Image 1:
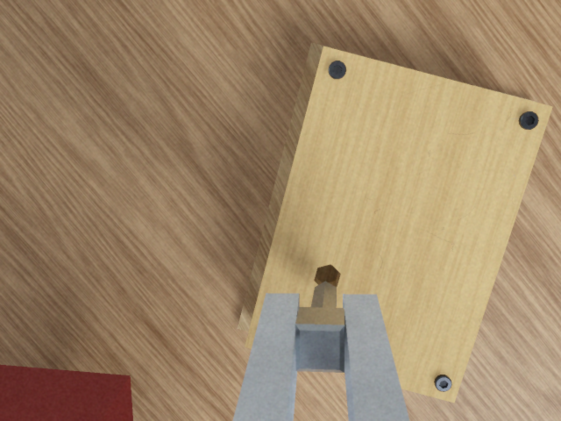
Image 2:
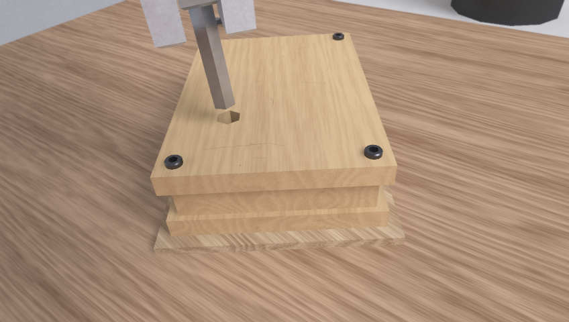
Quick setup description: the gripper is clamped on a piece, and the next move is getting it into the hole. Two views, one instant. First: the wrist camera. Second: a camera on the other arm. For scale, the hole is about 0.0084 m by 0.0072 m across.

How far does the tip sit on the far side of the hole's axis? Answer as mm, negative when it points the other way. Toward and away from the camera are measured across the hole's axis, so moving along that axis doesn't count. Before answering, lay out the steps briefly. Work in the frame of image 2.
Image 2: tip at (224, 104), hole at (228, 117)
Image 1: tip at (325, 293), hole at (327, 277)
Let g be the gap along the axis, d the offset away from image 2's camera, and s the offset to the right in image 2
s ≈ -0.5 mm
In image 2 it looks 4.1 mm out along the axis: 0.85 g + 0.53 d = 4.1
In image 1 it looks 4.4 mm out along the axis: 0.26 g - 0.94 d + 0.23 s = 4.4
Solving: g = 6.7 mm, d = -3.0 mm
So: -3.0

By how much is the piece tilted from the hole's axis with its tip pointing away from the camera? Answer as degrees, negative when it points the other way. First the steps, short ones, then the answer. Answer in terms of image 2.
If it were straight, the piece would be seen about 60° from end-on
It's seen about 61° from end-on
Its back end leans 61 - 60 = 1° farther from the camera, so its tip points closer to the camera
So: -1

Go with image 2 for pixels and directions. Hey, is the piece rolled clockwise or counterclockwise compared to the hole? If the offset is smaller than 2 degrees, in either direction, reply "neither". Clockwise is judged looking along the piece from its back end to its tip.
Counterclockwise
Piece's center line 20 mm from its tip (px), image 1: (323, 313)
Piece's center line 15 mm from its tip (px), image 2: (213, 59)
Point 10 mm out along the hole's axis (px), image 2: (223, 90)
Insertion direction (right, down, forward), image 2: [0.05, 0.77, 0.64]
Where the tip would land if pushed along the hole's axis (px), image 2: (227, 122)
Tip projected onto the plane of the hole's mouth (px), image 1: (324, 286)
